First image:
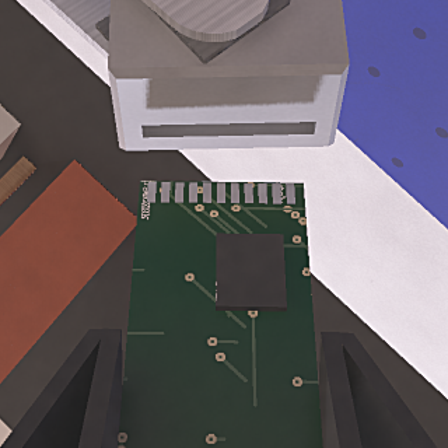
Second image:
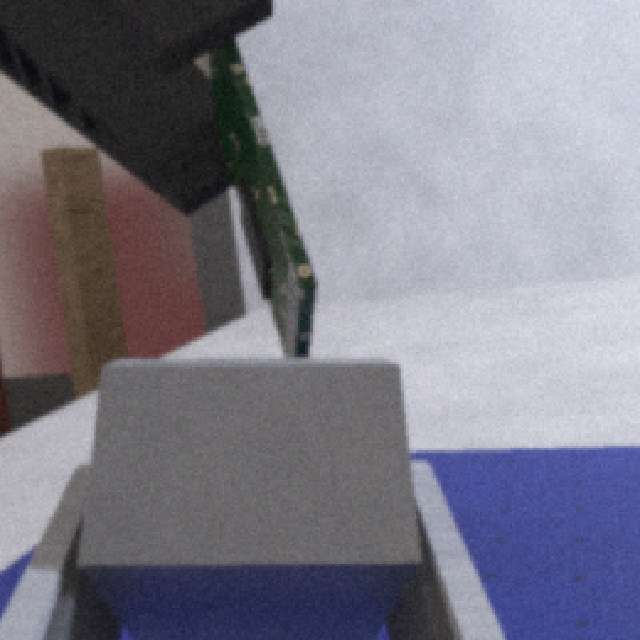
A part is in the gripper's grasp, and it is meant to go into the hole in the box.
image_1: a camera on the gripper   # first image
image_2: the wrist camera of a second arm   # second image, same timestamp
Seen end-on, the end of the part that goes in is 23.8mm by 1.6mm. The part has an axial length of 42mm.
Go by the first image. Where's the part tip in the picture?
(221, 184)
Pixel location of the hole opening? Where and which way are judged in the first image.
(228, 129)
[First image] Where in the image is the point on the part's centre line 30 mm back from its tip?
(220, 376)
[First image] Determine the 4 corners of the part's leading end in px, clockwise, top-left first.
(140, 179), (303, 181), (303, 188), (140, 187)
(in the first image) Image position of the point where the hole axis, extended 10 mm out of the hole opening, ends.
(231, 191)
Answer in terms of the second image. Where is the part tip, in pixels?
(304, 343)
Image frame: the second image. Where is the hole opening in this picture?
(302, 430)
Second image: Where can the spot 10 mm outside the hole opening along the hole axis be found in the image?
(299, 337)
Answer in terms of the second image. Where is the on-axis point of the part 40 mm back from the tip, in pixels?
(218, 65)
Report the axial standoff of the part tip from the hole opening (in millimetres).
8.6 mm
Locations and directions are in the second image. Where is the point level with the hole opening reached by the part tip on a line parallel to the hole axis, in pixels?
(307, 425)
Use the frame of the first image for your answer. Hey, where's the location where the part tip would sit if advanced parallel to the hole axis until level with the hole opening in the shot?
(219, 131)
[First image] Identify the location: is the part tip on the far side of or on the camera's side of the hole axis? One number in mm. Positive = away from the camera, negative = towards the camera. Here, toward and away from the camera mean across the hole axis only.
0.4
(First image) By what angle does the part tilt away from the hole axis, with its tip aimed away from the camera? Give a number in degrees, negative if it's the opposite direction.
14
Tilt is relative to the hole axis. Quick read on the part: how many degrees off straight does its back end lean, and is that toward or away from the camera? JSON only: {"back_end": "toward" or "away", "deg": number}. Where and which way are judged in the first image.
{"back_end": "toward", "deg": 14}
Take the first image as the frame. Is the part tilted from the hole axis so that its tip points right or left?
right
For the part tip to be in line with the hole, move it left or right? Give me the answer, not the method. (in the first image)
right
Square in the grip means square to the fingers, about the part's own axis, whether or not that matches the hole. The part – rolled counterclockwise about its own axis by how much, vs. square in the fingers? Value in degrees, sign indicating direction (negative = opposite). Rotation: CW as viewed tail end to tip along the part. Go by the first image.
0
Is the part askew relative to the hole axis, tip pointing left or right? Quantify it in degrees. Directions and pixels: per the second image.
right, 14°
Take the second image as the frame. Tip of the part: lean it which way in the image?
Left
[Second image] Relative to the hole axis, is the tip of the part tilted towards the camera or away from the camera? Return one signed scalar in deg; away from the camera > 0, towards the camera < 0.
3
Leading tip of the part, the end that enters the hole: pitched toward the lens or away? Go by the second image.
Away
